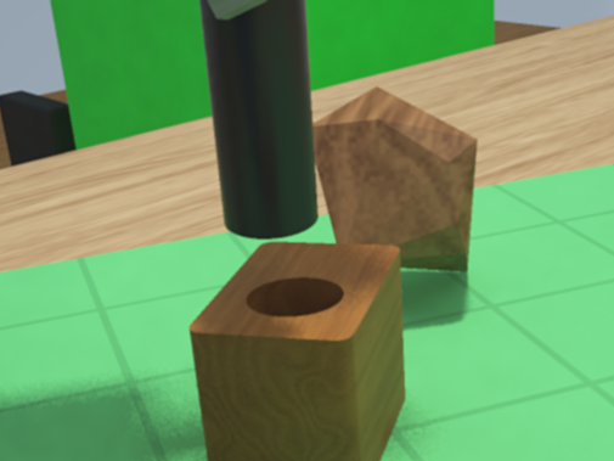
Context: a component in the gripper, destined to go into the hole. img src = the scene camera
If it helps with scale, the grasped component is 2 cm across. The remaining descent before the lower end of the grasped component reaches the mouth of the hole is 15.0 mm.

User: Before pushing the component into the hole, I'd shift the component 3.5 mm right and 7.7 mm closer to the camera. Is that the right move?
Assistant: No. Tilt the component's top 5.8° farther from the camera, pivoting on its tip. Then make that move, and guide it straight in.
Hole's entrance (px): (294, 296)
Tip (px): (271, 218)
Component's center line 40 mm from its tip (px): (254, 27)
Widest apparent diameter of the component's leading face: 94 px
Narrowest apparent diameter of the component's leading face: 40 px
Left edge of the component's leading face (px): (223, 222)
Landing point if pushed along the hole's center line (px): (277, 283)
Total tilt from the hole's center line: 5.9°
